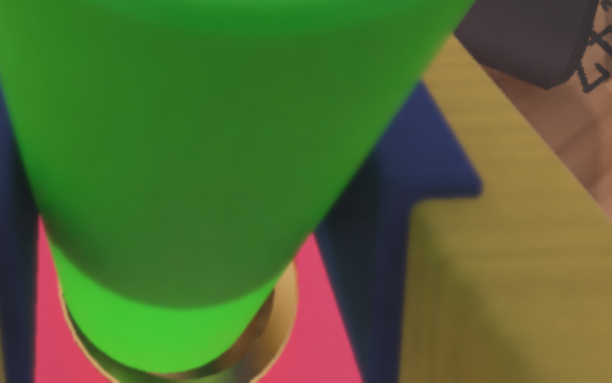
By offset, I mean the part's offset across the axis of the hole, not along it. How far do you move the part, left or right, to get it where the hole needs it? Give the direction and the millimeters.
2.5 mm right
